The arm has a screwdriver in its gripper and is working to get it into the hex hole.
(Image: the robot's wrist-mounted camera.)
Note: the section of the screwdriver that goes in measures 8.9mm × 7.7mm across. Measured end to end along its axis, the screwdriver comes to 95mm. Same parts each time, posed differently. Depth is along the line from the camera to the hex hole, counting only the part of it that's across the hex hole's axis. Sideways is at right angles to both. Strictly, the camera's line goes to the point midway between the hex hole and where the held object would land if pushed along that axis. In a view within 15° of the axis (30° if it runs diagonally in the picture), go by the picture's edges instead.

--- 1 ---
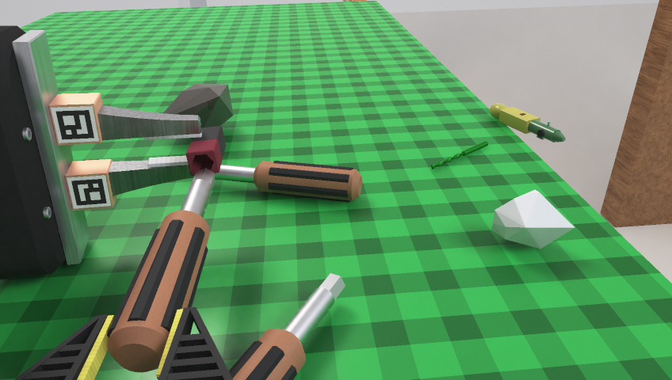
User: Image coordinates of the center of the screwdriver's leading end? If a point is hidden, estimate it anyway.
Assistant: (205, 176)
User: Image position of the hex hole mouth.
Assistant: (202, 163)
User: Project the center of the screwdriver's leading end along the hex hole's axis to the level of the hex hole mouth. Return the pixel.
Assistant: (206, 175)
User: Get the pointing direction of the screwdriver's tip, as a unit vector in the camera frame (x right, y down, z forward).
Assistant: [-0.04, -0.51, 0.86]

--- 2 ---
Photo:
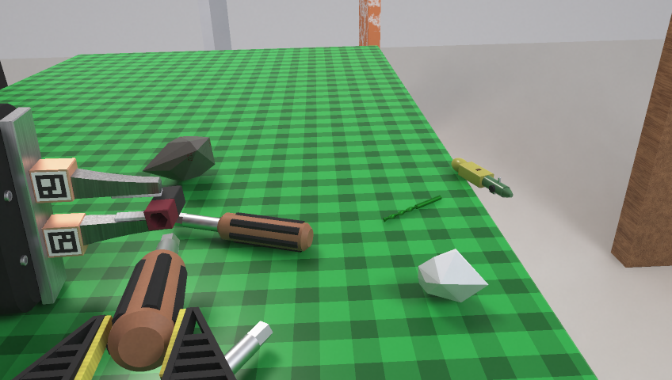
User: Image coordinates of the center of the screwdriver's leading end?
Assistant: (169, 241)
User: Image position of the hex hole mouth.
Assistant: (158, 220)
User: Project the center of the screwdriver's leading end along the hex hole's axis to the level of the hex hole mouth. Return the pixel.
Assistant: (183, 214)
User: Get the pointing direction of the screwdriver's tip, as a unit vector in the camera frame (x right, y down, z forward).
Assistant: [-0.25, -0.16, 0.96]

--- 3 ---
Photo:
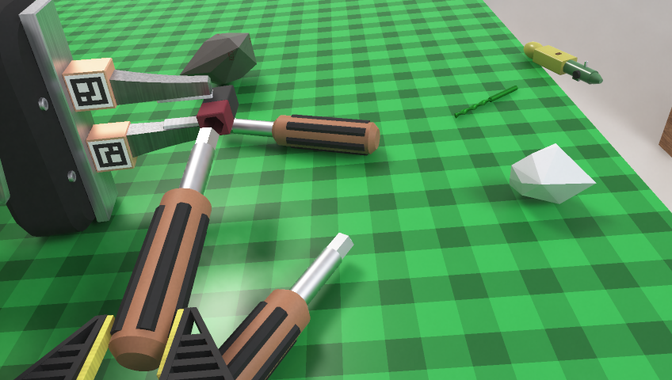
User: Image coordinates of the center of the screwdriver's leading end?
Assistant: (208, 134)
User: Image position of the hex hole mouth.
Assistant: (213, 125)
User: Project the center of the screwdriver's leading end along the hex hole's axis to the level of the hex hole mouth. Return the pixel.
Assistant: (214, 118)
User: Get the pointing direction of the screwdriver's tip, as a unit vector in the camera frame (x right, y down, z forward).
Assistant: [0.01, -0.70, 0.71]

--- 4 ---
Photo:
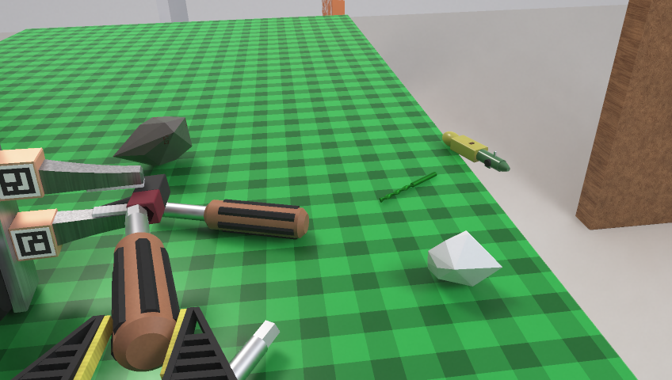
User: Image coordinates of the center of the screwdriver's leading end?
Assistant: (135, 213)
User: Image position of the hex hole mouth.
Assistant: (143, 214)
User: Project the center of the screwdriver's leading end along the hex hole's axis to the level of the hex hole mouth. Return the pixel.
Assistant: (138, 208)
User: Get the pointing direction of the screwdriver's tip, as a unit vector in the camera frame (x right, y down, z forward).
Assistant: [-0.39, -0.32, 0.87]

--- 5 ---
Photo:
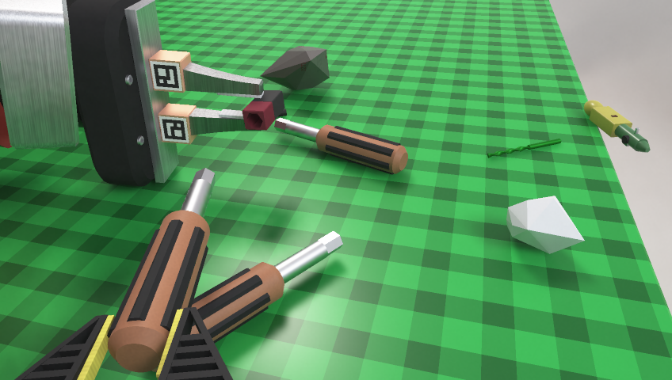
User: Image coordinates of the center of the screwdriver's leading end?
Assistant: (206, 176)
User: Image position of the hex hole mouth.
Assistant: (254, 120)
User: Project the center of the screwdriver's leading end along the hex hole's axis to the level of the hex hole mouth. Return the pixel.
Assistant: (253, 123)
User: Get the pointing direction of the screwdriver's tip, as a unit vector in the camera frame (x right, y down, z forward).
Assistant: [-0.04, -0.51, 0.86]
